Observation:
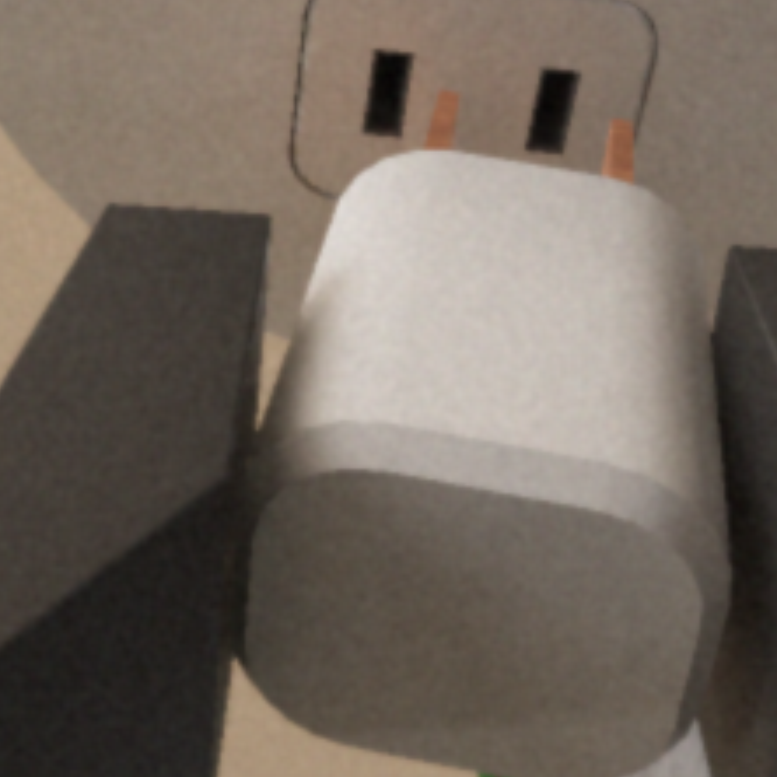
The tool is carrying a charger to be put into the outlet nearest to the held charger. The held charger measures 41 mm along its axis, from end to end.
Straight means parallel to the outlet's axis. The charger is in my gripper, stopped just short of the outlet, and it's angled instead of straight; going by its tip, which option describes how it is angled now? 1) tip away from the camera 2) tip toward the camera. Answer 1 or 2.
1

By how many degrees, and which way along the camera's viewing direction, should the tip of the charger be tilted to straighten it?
6.0° toward the camera

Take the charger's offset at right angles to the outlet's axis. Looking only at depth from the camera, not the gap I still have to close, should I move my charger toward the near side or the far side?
Toward the near side.

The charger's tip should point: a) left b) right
a

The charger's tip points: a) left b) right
b

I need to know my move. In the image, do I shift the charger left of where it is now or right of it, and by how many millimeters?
Left of it, 4 mm

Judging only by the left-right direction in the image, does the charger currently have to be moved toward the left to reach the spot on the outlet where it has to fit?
Yes
